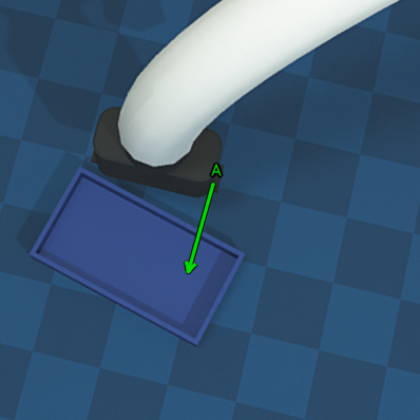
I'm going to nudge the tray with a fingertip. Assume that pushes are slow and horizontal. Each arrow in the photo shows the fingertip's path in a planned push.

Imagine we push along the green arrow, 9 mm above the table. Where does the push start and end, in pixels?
From (213, 184) to (188, 271)

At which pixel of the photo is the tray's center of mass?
(137, 256)

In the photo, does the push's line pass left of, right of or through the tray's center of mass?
Right of it

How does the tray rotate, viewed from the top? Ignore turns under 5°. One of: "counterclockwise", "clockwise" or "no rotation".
clockwise
